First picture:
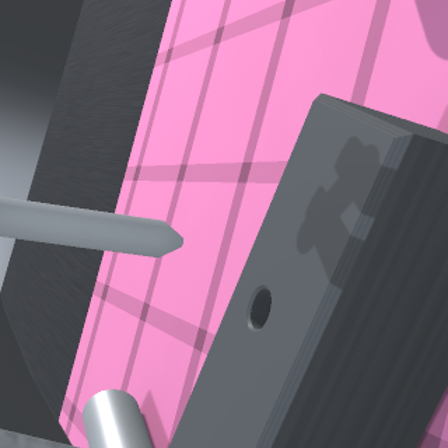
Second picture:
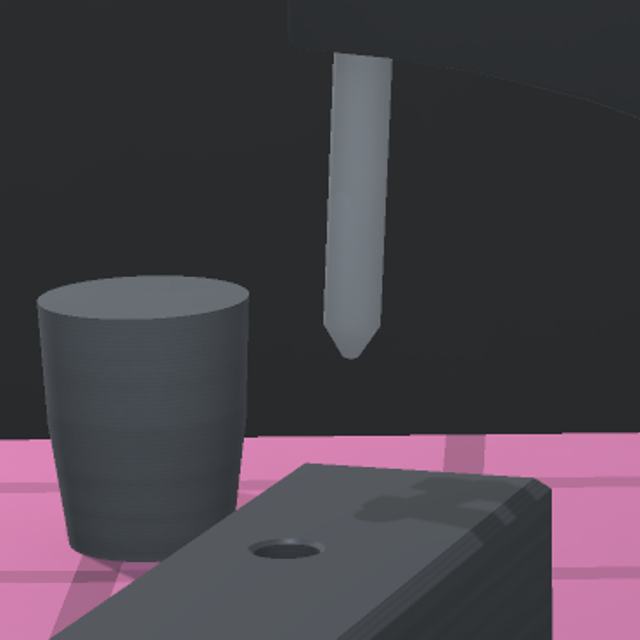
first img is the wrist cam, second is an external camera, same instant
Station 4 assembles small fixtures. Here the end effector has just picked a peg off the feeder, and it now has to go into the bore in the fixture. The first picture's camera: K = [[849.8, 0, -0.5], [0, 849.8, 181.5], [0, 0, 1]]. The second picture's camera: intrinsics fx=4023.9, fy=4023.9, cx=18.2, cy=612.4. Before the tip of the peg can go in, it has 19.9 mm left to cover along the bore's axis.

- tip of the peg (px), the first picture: x=181, y=242
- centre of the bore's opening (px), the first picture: x=258, y=308
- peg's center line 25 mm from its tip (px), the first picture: x=37, y=221
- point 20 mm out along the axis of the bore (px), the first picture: x=154, y=280
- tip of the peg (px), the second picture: x=350, y=355
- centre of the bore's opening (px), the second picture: x=286, y=548
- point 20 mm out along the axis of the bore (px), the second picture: x=282, y=370
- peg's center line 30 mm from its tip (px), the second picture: x=361, y=91
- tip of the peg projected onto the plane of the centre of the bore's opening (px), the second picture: x=353, y=530
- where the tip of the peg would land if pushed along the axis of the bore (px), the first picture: x=288, y=272
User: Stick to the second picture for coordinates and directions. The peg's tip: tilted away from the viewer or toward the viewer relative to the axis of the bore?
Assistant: away
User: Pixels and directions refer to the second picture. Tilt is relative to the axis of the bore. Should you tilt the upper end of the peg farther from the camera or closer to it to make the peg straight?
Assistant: farther
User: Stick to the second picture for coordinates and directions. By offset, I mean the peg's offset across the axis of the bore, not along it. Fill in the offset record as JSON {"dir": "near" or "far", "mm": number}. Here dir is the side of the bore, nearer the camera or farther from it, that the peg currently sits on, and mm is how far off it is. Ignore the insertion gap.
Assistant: {"dir": "far", "mm": 7}
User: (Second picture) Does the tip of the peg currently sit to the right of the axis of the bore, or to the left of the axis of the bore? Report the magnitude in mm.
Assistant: right, 7 mm
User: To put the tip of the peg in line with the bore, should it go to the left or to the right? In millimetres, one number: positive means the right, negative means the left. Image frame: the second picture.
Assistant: -7
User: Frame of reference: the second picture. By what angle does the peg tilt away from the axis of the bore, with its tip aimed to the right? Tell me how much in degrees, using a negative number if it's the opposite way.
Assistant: -3
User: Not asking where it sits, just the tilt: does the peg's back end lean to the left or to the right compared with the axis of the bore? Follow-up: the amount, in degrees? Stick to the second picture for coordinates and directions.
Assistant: right, 3°
